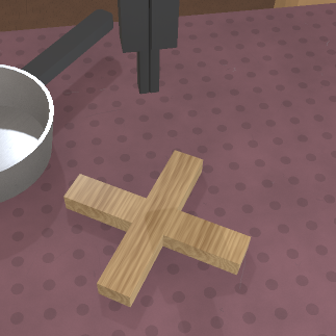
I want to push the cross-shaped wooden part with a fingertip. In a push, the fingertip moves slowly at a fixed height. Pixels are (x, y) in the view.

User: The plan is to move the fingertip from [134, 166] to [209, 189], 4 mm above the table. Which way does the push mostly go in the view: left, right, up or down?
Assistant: right

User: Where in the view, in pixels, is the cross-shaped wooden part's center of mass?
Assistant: [154, 221]

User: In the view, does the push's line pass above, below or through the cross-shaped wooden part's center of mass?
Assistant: Above it

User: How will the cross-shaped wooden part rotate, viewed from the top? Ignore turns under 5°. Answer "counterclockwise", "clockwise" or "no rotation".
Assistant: clockwise
